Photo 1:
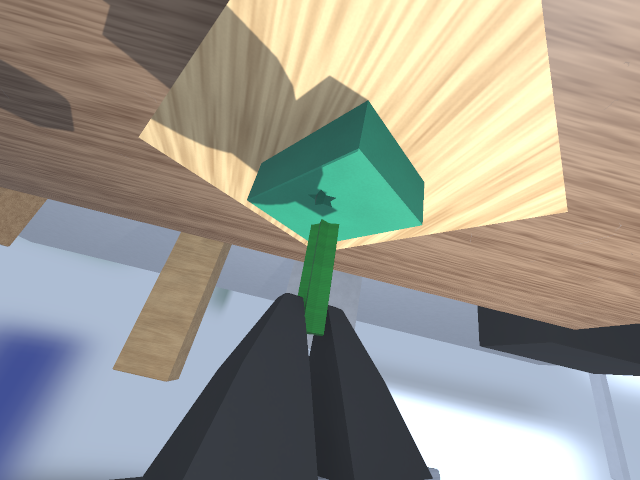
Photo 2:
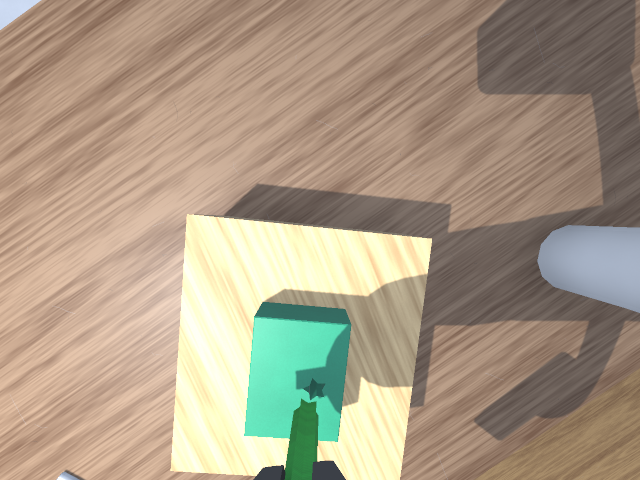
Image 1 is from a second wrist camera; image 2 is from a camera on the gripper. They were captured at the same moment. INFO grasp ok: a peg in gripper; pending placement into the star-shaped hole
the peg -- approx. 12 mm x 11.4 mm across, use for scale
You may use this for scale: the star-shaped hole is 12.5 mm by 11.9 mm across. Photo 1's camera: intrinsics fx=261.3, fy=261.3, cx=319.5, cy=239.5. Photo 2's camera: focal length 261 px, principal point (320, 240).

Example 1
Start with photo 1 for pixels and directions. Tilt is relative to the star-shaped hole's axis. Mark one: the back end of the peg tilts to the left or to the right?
right
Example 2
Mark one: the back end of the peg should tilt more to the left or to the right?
left
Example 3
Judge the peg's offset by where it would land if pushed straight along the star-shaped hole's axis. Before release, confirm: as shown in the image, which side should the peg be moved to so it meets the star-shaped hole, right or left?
Left
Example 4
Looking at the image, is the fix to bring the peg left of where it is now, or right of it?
The fix is to bring it left.
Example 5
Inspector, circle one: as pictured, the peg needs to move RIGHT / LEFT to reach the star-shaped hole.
Left
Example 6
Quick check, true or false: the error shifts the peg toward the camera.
False
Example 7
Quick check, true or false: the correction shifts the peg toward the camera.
True
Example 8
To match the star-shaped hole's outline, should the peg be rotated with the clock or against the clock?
with
